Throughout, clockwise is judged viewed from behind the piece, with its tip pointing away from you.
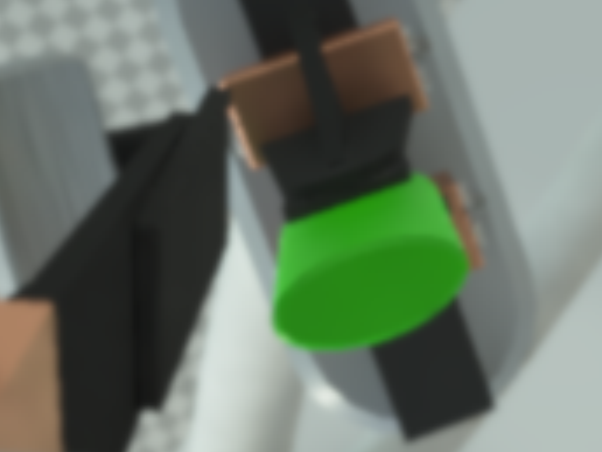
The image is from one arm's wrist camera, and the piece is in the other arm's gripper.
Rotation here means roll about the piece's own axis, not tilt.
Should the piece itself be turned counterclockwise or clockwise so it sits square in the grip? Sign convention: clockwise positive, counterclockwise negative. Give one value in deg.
0

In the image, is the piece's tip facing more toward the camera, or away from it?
Toward
